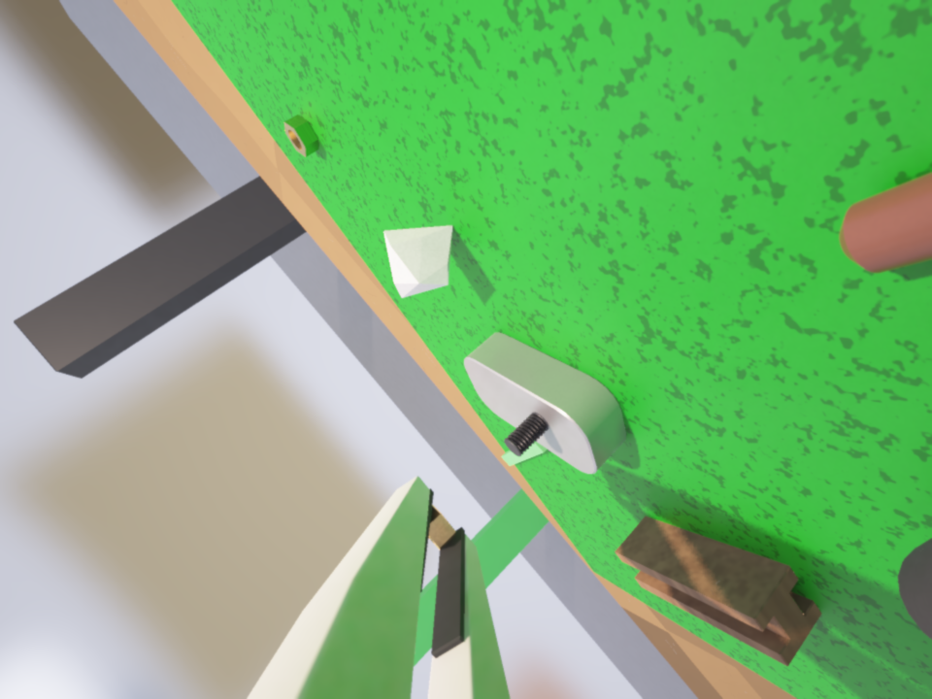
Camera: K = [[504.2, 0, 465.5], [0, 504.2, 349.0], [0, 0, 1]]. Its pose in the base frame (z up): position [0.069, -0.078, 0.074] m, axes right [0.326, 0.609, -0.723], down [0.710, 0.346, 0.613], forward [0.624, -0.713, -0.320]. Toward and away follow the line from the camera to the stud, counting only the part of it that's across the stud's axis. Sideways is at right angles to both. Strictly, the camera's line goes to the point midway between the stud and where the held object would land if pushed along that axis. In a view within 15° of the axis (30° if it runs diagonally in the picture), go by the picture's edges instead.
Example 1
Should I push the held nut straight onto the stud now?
Yes. It's lined up and straight, so slide it straight on.
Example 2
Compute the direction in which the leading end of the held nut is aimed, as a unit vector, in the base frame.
[0.00, 0.00, -1.00]
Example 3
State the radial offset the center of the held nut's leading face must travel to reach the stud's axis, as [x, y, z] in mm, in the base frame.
[0.0, 0.0, 0.0]
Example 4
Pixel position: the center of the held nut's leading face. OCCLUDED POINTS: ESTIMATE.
(441, 516)
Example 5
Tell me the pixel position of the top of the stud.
(512, 448)
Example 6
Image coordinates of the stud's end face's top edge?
(503, 439)
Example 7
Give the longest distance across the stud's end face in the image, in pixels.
24
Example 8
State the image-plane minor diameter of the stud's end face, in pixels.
6
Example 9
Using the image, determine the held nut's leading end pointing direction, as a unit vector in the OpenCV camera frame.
[0.72, -0.61, 0.32]
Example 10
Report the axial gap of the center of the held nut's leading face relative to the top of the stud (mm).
30.9
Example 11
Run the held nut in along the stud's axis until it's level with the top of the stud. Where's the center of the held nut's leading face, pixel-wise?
(512, 448)
